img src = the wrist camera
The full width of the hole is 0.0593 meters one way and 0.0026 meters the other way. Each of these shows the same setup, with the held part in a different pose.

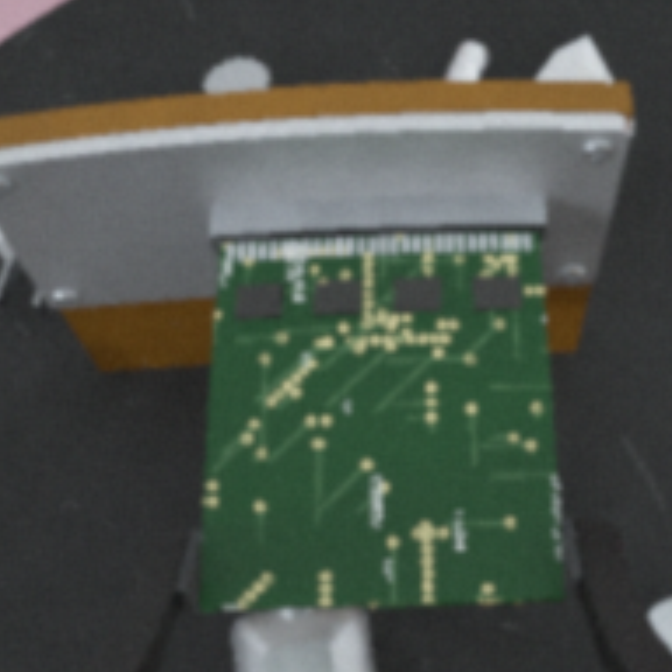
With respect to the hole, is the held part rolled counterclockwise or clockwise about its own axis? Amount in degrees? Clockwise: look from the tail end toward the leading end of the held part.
0°
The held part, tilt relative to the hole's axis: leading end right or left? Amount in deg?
0°
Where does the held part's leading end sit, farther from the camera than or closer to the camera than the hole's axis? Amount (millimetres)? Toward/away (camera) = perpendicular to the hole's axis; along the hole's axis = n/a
closer, 4.1 mm
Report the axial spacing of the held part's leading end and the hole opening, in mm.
3.2 mm

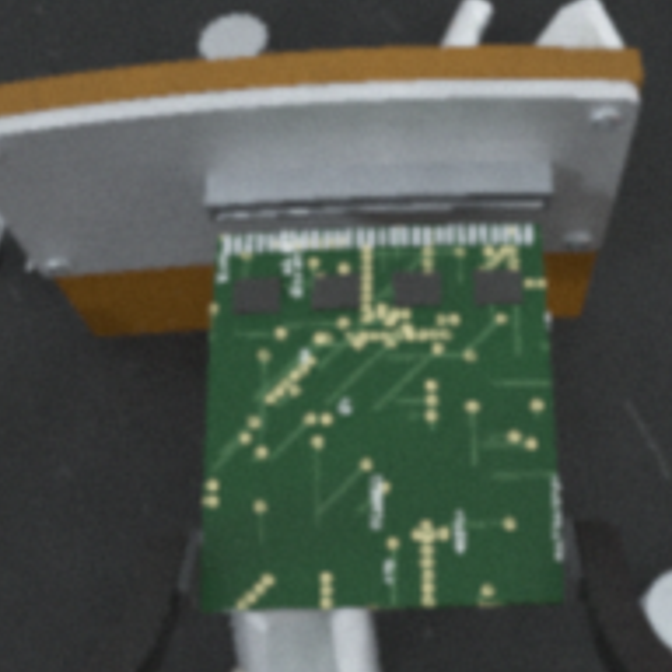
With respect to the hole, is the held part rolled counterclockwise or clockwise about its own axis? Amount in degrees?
0°
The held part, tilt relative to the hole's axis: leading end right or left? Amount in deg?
0°
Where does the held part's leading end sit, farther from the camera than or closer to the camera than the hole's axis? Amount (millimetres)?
0.0 mm
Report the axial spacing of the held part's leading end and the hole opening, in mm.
5.3 mm

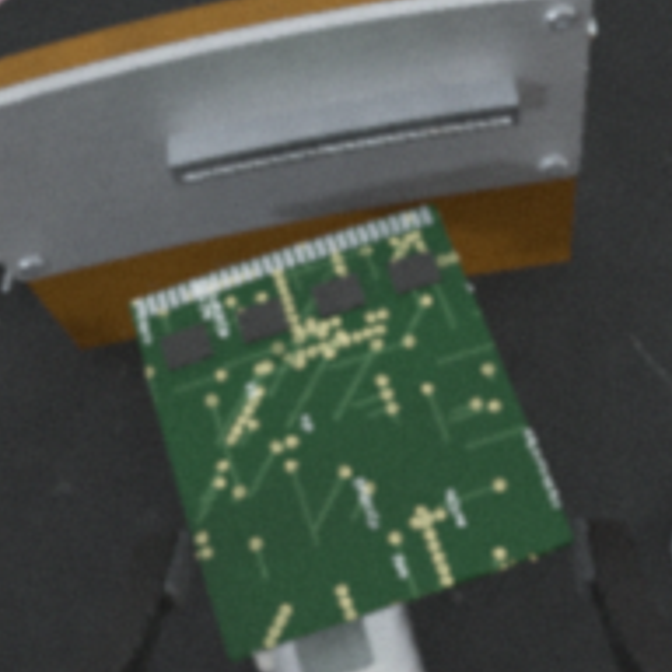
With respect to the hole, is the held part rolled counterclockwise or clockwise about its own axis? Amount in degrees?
clockwise, 3°
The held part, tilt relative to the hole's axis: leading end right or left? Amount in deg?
left, 11°
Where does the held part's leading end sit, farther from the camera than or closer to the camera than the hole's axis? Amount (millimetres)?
farther, 13.0 mm
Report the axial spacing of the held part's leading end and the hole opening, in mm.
13.6 mm

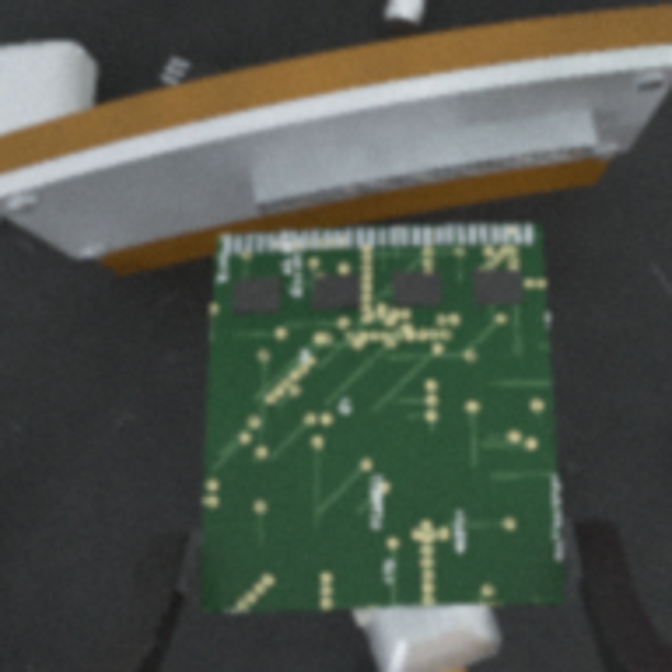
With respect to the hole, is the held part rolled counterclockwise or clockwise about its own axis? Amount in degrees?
0°
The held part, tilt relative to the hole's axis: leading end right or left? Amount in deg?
right, 9°
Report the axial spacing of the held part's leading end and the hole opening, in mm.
9.0 mm

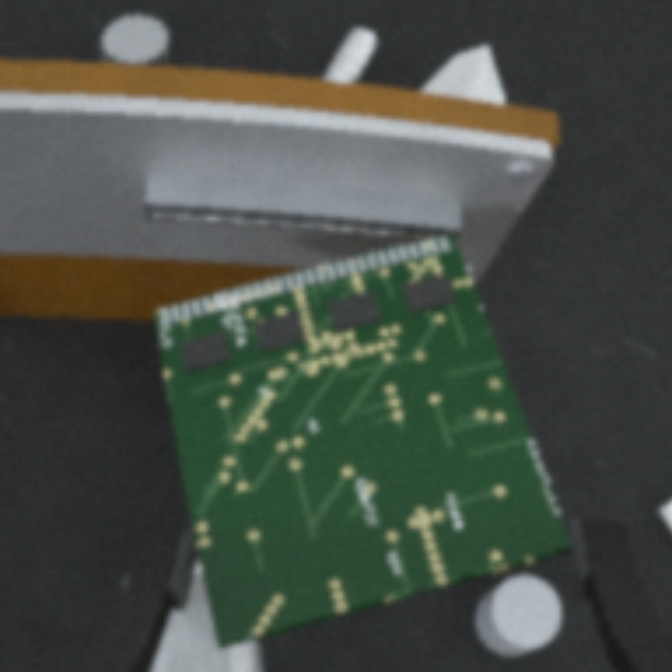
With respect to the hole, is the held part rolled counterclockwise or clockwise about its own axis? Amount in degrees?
counterclockwise, 15°
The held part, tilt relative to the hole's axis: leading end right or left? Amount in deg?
left, 13°
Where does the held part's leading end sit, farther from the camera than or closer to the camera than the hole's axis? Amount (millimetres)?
closer, 4.4 mm
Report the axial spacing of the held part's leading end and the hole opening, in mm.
13.9 mm

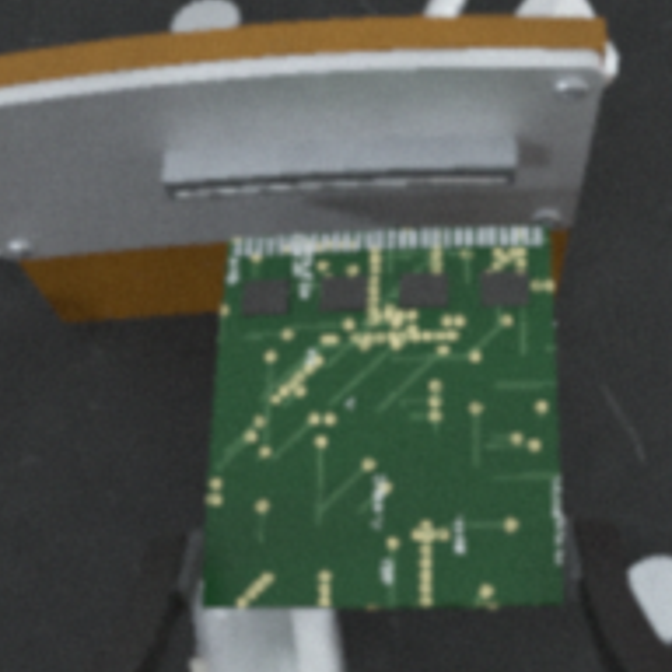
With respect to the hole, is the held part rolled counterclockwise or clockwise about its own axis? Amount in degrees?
counterclockwise, 3°
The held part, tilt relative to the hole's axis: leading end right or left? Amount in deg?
right, 2°
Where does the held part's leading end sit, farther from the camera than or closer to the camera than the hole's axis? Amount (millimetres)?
farther, 6.7 mm
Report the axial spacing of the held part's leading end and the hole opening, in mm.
6.8 mm

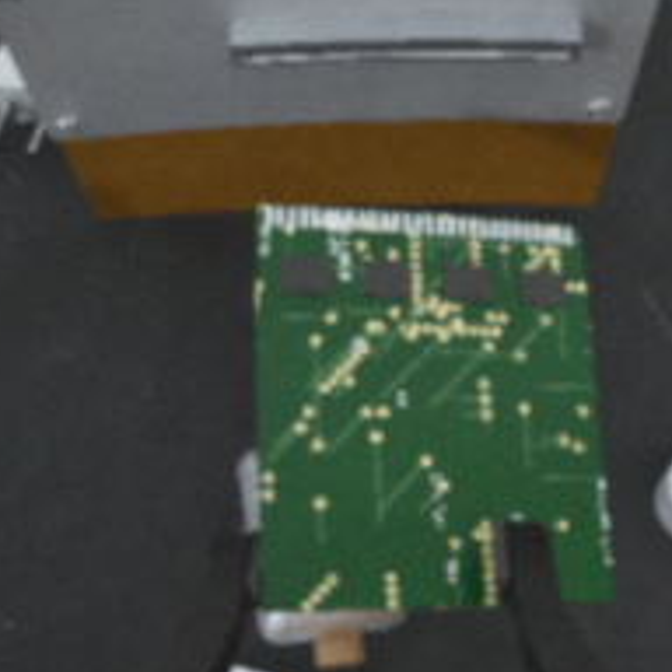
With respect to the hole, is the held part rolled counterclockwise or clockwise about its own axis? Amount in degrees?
clockwise, 14°
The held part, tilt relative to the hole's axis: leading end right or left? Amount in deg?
left, 2°
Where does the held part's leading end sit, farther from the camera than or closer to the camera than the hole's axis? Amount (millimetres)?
farther, 10.8 mm
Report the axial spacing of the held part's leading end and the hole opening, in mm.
29.5 mm

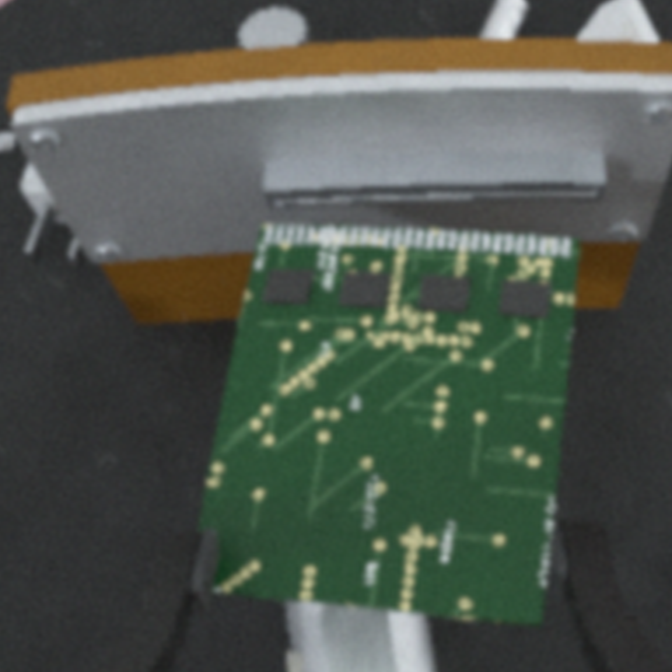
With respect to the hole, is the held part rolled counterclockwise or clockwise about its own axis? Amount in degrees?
counterclockwise, 7°
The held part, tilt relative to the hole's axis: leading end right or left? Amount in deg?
right, 9°
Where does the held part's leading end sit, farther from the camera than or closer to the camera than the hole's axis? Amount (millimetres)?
closer, 2.3 mm
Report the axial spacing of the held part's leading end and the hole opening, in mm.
9.6 mm
